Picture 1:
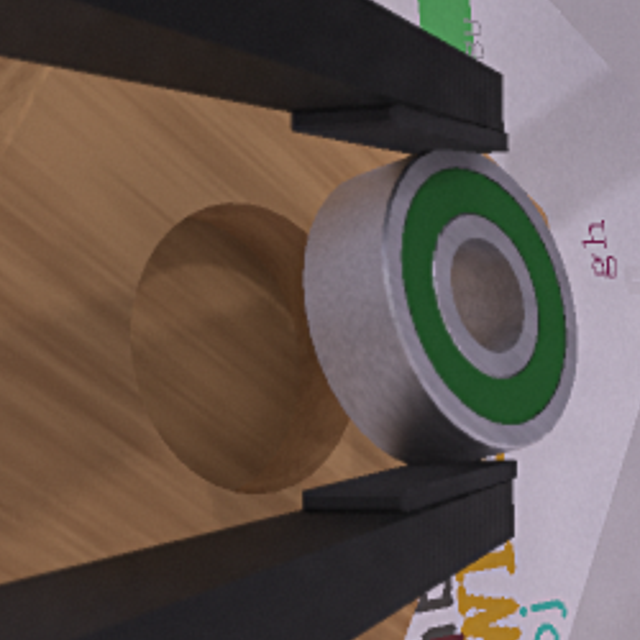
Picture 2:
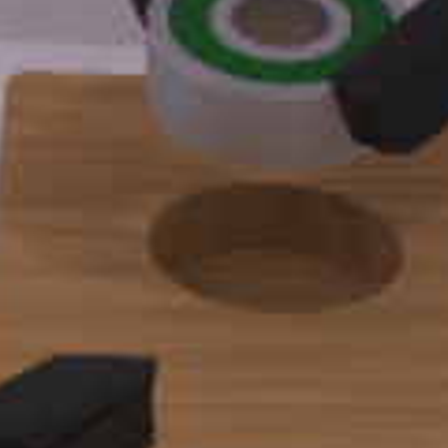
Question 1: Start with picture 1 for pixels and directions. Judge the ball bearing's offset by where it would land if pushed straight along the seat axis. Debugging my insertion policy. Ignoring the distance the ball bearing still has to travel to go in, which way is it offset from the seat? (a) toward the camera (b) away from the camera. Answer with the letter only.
b
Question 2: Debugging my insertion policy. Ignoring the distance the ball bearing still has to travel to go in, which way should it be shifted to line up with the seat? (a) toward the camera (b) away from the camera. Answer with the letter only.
a
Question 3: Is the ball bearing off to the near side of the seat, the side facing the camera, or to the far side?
far
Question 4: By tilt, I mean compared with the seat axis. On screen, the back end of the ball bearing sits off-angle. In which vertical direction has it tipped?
Up
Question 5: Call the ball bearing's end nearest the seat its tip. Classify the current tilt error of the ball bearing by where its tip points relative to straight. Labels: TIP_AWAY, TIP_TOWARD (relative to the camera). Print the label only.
TIP_TOWARD
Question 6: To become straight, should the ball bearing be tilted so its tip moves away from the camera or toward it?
It should be tilted so its tip moves away from the camera.
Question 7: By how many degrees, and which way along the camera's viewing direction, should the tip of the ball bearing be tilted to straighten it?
7° away from the camera
